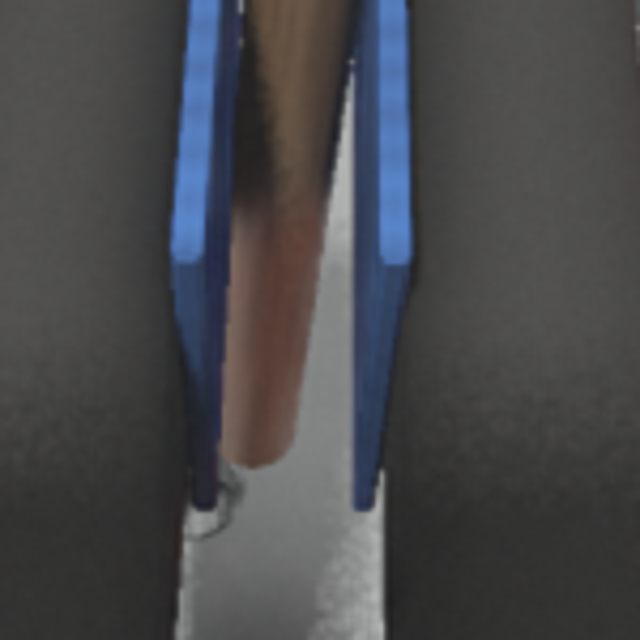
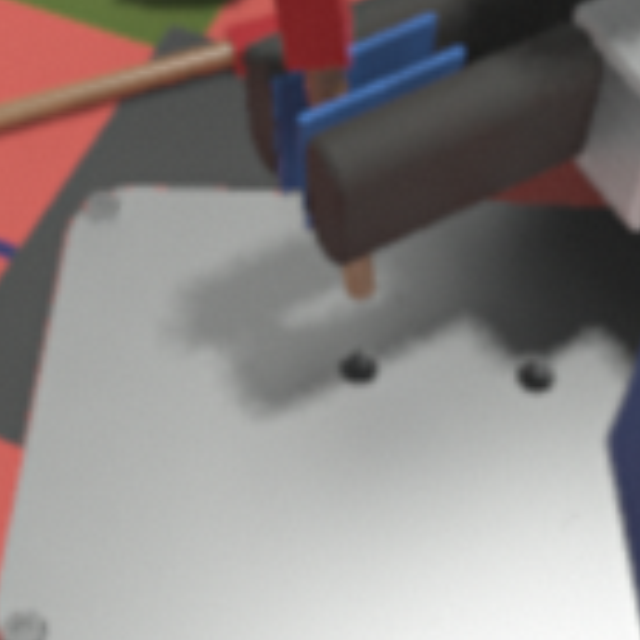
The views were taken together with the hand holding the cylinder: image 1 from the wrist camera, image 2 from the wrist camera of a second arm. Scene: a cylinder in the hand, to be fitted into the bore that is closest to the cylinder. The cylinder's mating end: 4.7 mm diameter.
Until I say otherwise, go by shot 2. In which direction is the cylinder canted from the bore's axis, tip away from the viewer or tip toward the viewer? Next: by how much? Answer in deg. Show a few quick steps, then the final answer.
If it were straight, the cylinder would be seen about 34° from end-on
It's seen about 34° from end-on
Its tail end leans 34 - 34 = 0°
=> 0°
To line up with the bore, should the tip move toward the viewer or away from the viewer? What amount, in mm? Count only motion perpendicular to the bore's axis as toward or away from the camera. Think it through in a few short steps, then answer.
Shot 2: tip at [361, 288], bore at [358, 367]
Shot 1: tip at [252, 432], bore at [193, 488]
Let g be the gap along the axis, d the offset away from shot 2's camera, and s the offset to the right in shot 2
s ≈ 0.2 mm
In shot 2 it looks 11.2 mm out along the axis: 0.5 g + 0.86 d = 11.2
In shot 1 it looks 2.5 mm out along the axis: 0.37 g - 0.58 d - 0.73 s = 2.5
Solving: g = 14.4 mm, d = 4.6 mm
=> 4.6 mm toward
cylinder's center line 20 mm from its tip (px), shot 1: [277, 221]
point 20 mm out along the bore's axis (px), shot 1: [181, 344]
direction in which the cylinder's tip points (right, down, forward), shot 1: [-0.13, 0.69, 0.72]
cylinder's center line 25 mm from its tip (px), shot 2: [342, 177]
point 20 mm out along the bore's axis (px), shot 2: [359, 293]
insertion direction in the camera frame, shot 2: [0.01, 0.52, 0.86]
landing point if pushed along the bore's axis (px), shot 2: [360, 341]
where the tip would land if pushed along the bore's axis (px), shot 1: [253, 528]
